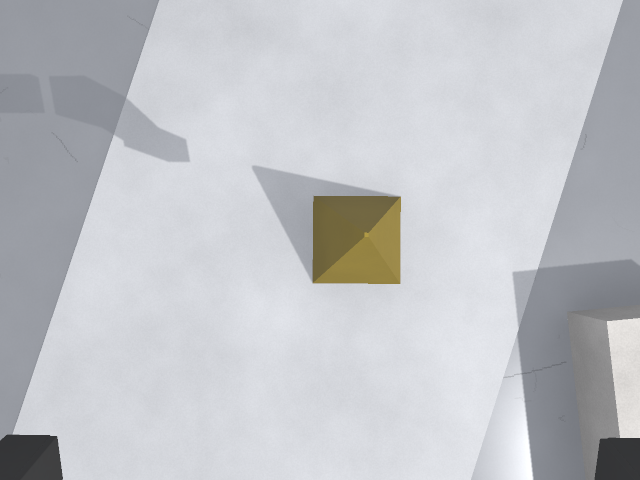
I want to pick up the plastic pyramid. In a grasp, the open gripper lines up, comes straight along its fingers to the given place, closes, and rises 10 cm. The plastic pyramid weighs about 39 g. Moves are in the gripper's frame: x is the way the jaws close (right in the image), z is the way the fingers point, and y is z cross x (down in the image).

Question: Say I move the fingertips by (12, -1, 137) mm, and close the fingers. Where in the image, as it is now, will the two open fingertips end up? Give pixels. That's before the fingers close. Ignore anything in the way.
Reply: (239, 259) and (470, 259)

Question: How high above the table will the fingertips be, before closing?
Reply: 30 mm

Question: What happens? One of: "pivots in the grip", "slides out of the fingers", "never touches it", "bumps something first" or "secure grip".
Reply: secure grip

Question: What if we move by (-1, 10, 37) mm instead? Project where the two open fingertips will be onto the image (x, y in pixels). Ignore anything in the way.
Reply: (129, 399) and (516, 401)
